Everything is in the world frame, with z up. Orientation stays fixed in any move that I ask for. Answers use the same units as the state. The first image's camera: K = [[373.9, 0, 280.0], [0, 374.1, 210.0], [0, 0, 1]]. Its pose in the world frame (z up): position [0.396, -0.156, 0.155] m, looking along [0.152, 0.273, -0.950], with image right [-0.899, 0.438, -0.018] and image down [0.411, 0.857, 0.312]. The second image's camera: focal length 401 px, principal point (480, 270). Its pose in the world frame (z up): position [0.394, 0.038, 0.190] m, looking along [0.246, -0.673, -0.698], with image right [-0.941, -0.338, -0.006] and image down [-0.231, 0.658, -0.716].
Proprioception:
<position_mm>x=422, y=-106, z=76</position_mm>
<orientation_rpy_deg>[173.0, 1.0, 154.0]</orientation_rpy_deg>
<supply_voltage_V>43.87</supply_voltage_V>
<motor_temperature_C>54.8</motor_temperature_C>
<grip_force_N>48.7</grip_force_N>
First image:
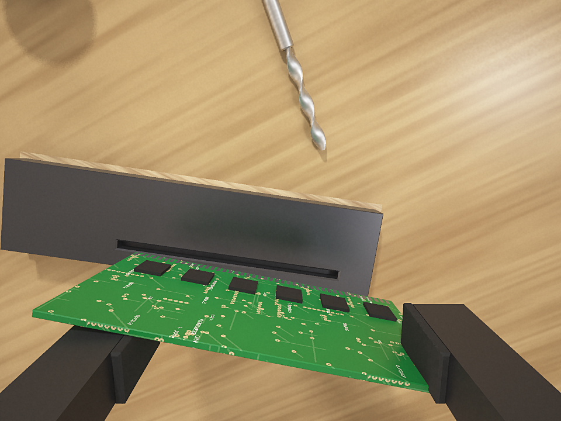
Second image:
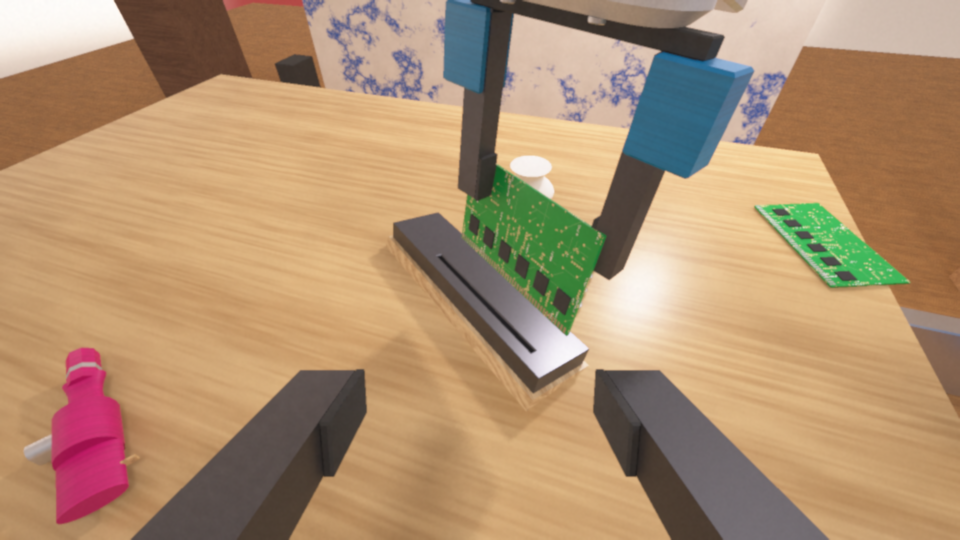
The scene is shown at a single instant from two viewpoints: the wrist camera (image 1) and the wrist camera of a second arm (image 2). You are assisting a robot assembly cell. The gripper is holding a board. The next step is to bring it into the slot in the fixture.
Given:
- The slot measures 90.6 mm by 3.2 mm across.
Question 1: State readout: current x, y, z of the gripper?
x=422, y=-106, z=76
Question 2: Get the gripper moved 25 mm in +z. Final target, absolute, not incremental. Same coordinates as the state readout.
x=422, y=-106, z=101
